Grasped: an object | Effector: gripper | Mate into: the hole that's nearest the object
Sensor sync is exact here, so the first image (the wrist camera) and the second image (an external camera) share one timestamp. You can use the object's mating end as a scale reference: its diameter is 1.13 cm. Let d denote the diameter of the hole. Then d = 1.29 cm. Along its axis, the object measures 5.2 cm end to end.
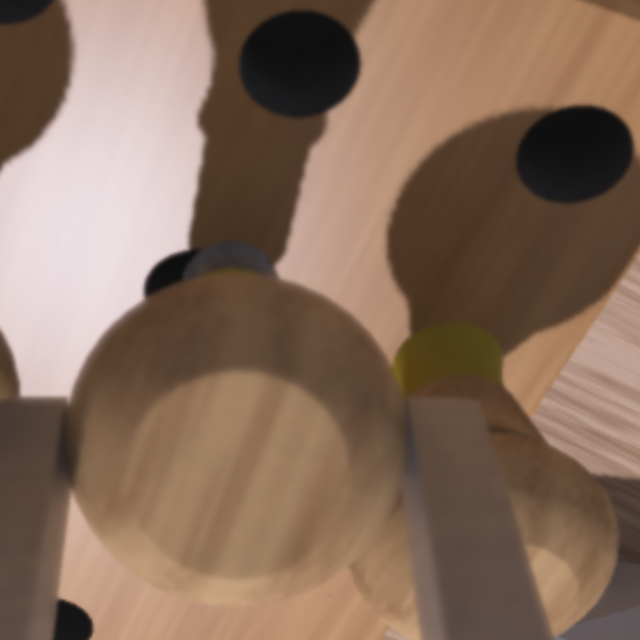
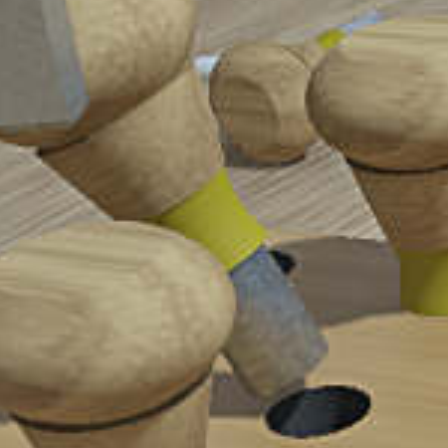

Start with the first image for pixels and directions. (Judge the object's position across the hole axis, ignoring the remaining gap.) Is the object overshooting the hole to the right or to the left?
right
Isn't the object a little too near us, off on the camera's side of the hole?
Yes
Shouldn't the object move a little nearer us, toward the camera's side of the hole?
No
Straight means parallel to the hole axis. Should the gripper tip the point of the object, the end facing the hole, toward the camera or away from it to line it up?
Toward the camera
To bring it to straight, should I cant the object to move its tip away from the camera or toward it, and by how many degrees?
Tip toward the camera, 22°
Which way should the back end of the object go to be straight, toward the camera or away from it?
Away from the camera, by 22°.
